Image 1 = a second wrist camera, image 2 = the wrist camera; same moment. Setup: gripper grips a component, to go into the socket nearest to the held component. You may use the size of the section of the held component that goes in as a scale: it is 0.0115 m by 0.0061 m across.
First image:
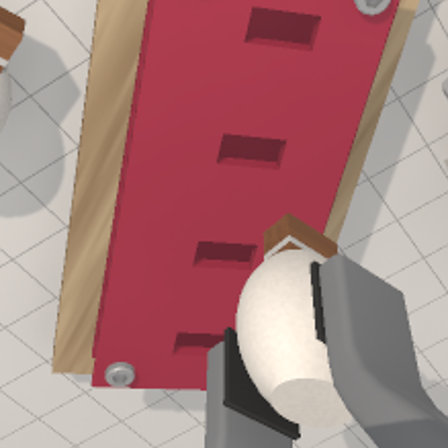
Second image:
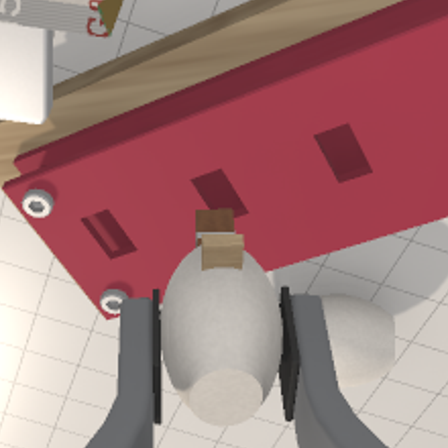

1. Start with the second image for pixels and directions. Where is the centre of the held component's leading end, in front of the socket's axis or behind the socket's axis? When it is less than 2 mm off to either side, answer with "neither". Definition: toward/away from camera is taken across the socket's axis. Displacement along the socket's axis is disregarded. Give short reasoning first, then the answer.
The second image: tip at (213, 232), socket at (220, 196)
The first image: tip at (300, 236), socket at (251, 152)
Let g be the gap along the axis, d the offset away from the second image's camera, and s the offset to the right in the second image
s ≈ -0.4 mm
In the second image it looks 6.2 mm out along the axis: 0.64 g + 0.77 d = 6.2
In the first image it looks 16.0 mm out along the axis: 0.58 g - 0.67 d + 0.46 s = 16.0
Solving: g = 19.0 mm, d = -7.7 mm
Answer: in front
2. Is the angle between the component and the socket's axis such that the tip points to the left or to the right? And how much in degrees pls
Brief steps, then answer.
Tip at (213, 232)
30 mm back along its center line: (224, 380)
If it were straight, that would be at (196, 373)
The difference has a component of 29.2 px to the right
At about 7.04 px/mm, that's 29.2 / 7.04 = 4.1 mm
Its tail end leans asin(4.1 / 30) = 8° that way, so its tip points to the left
Answer: left, 8°
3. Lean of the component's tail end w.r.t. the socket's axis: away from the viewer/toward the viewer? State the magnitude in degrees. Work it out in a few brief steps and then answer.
If it were straight, the component would be seen about 42° from end-on
It's seen about 45° from end-on
Its tail end leans 45 - 42 = 3° away from the viewer, so its tip points toward the viewer
Answer: away, 3°
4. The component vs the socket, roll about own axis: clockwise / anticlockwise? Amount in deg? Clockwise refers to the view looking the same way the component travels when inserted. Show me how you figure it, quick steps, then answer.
Across its tip, its midline runs from (196, 233) to (230, 232)
Matched to the socket, that would run from (198, 238) to (228, 226)
So it's rolled about 29° clockwise
Answer: clockwise, 29°
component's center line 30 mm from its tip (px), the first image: (312, 385)
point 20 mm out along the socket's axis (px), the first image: (268, 220)
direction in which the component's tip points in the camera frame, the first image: [-0.03, -0.62, 0.78]
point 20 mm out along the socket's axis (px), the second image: (211, 269)
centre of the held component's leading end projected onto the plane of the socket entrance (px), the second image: (221, 165)
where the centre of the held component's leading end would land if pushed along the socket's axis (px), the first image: (281, 171)
